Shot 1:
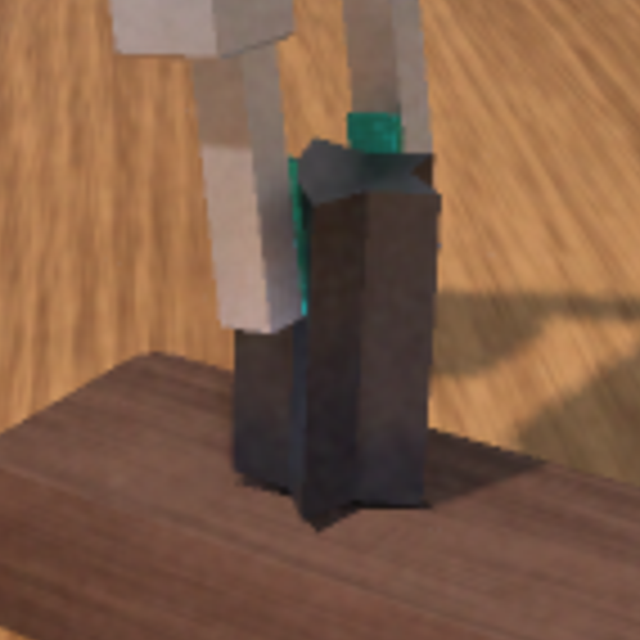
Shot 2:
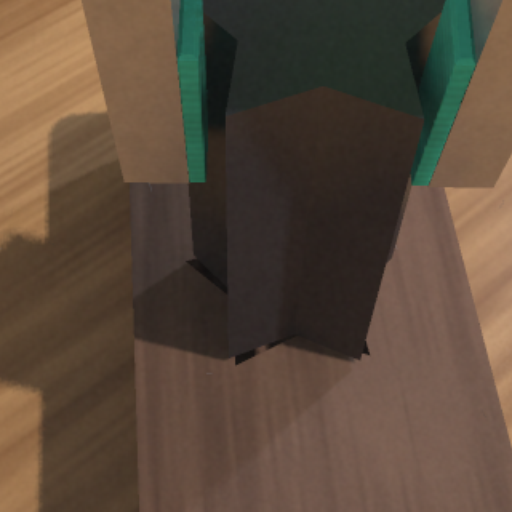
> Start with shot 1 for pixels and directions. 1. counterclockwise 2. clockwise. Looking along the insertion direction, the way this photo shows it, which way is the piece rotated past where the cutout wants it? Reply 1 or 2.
2

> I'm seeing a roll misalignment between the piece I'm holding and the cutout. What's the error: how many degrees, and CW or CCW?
6° CW

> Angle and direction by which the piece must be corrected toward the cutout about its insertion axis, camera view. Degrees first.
6° counterclockwise

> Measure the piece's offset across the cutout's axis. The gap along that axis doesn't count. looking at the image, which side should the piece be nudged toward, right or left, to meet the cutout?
right

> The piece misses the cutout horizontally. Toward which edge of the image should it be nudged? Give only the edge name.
right
